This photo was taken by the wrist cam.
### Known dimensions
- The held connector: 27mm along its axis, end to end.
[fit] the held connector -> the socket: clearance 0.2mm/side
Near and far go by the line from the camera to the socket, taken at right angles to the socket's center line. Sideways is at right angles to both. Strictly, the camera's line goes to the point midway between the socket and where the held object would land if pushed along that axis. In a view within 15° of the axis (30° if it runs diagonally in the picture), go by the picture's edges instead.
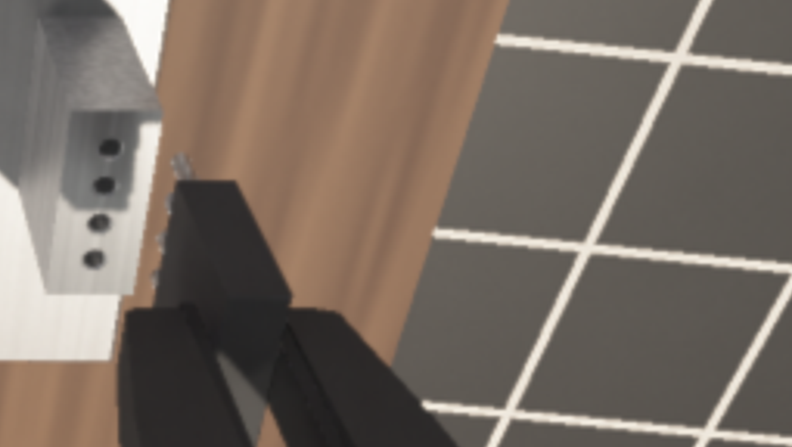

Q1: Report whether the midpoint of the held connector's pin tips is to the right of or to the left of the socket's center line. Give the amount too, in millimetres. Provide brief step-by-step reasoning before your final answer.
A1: Tip at (169, 219), socket at (102, 205)
Gap along the axis ≈ 9.8 mm
Pushed straight in, it lands at (150, 170)
Its miss has a component of 57.2 px to the right
Scale that way ≈ 9.05 px/mm
Offset = 57.2 / 9.05 = 6.3 mm
Answer: right, 6.3 mm

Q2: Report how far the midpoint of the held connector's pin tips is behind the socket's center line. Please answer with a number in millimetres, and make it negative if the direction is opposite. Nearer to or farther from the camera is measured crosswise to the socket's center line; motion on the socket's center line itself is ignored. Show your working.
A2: Tip at (169, 219), socket at (102, 205)
Gap along the axis ≈ 9.8 mm
Pushed straight in, it lands at (150, 170)
Its miss has a component of 18.5 px toward the viewer
Scale that way ≈ 7.17 px/mm
Offset = 18.5 / 7.17 = 2.6 mm
Answer: -2.6

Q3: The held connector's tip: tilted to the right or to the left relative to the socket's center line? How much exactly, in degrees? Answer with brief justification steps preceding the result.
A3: Tip at (169, 219)
20 mm back along its center line: (220, 336)
If it were straight, that would be at (214, 333)
The difference has a component of 4.2 px to the right
At about 10.51 px/mm, that's 4.2 / 10.51 = 0.4 mm
Its rear end leans asin(0.4 / 20) = 1° that way, so its tip points to the left
Answer: left, 1°
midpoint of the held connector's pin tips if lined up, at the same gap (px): (119, 255)
